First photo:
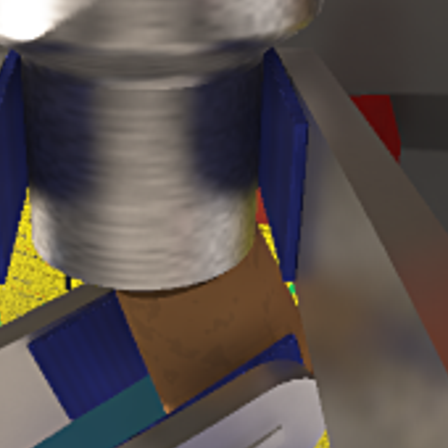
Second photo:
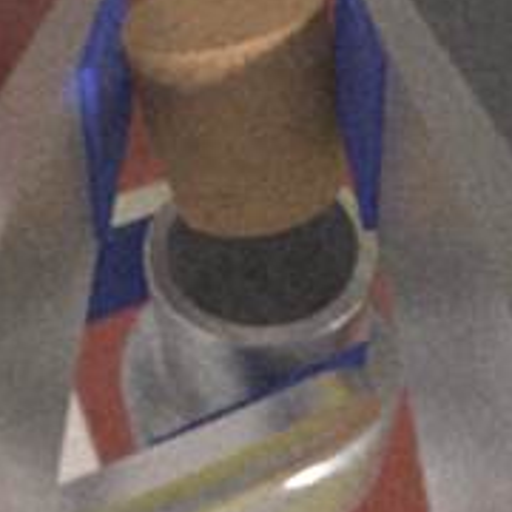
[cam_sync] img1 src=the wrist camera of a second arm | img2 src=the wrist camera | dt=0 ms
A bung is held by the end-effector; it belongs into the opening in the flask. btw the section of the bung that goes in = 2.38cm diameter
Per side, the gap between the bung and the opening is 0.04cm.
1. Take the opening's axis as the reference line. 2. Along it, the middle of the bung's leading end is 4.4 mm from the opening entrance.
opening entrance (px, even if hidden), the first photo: (143, 231)
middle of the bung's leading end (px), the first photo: (182, 248)
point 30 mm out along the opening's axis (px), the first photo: (143, 401)
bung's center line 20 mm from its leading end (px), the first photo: (229, 352)
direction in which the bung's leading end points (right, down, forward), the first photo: [-0.39, -0.86, -0.32]
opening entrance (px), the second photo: (262, 244)
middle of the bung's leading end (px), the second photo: (259, 185)
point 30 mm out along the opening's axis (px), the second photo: (261, 75)
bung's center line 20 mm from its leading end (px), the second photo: (228, 43)
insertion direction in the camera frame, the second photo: [0.05, 0.73, 0.68]
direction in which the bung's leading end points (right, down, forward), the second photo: [0.22, 0.90, 0.38]
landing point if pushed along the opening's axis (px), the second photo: (260, 206)
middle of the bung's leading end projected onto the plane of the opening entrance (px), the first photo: (183, 221)
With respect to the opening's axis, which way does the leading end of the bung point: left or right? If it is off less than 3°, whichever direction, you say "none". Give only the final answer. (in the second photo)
right
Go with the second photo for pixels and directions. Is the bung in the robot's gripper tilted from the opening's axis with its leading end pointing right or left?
right
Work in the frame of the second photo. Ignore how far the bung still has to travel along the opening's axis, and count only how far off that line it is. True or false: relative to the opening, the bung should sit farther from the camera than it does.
False
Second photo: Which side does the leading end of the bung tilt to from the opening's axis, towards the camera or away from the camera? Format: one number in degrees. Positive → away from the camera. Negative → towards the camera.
-19
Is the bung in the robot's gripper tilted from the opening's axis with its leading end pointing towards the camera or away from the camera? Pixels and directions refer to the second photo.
towards
